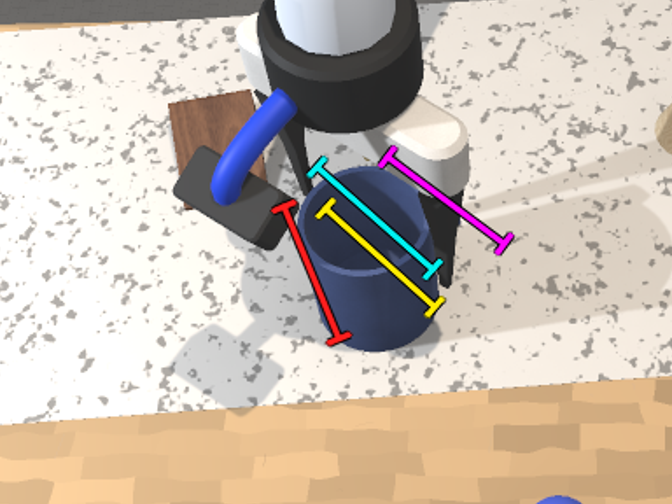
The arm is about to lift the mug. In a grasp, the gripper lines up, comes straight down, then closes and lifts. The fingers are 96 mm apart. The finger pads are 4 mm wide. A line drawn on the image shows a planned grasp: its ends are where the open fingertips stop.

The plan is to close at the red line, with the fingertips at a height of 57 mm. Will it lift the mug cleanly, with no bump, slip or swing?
No.
